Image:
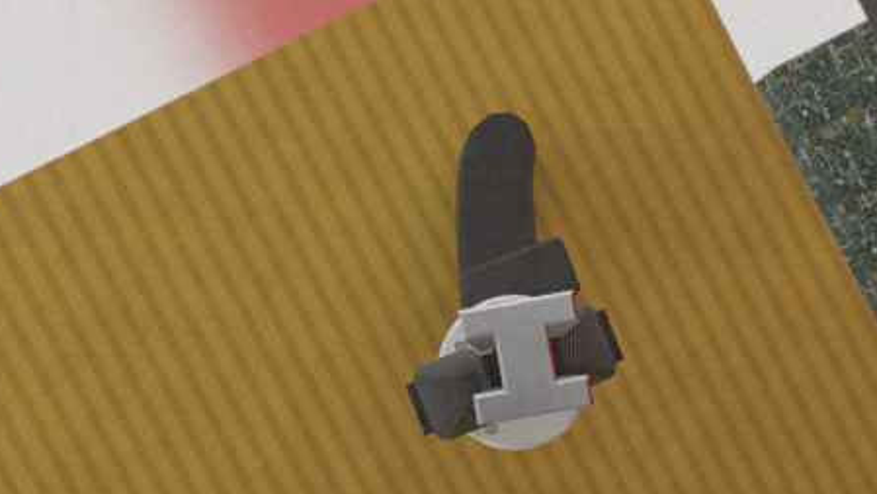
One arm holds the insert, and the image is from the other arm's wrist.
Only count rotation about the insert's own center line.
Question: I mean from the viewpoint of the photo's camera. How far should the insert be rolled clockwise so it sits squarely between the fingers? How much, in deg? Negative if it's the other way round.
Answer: -11
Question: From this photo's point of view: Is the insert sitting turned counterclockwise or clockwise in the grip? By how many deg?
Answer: Clockwise, 11 degrees
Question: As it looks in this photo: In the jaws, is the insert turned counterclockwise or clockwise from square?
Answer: Clockwise
